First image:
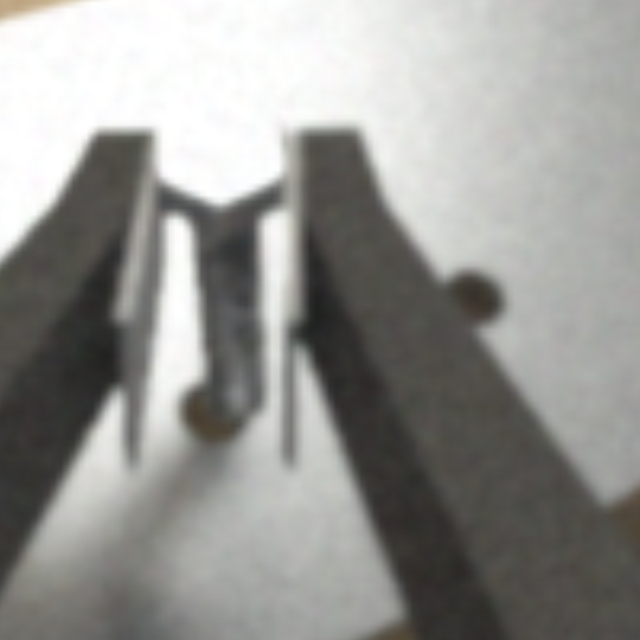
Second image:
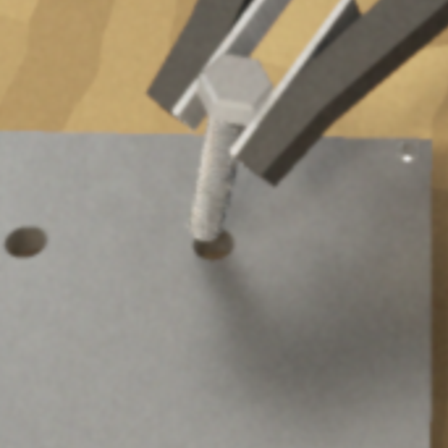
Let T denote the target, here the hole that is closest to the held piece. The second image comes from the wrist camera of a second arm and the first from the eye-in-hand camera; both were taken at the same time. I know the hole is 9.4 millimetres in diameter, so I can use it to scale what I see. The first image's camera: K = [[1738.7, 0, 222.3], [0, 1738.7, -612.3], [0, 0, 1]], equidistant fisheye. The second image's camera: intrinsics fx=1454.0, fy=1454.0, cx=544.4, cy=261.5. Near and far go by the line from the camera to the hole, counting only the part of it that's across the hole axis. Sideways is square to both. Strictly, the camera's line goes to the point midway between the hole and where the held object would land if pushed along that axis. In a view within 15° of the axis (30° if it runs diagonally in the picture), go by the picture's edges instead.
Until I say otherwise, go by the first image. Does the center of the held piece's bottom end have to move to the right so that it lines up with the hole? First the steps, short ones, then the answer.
Leading end at (237, 396), hole at (213, 411)
Gap along the axis ≈ 5.1 mm
Pushed straight in, it lands at (227, 413)
Its miss has a component of 13.1 px to the right
Scale that way ≈ 8.13 px/mm
Offset = 13.1 / 8.13 = 1.6 mm
Final answer: No
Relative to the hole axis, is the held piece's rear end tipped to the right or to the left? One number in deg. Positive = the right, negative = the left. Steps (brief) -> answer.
Leading end at (237, 396)
50 mm back along its center line: (221, 175)
If it were straight, that would be at (361, 188)
The difference has a component of 126.9 px to the left
At about 10.08 px/mm, that's 126.9 / 10.08 = 12.6 mm
Its rear end leans asin(12.6 / 50) = 15° that way, so its leading end points to the right
Final answer: -15
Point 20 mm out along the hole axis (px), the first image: (254, 342)
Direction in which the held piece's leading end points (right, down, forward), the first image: [0.04, 0.86, 0.50]
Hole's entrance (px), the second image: (213, 244)
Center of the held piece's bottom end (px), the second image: (205, 225)
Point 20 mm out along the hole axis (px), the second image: (204, 184)
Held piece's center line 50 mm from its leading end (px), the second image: (234, 94)
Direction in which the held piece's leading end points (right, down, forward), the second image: [-0.30, 0.49, 0.82]
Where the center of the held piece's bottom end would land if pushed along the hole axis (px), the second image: (207, 240)
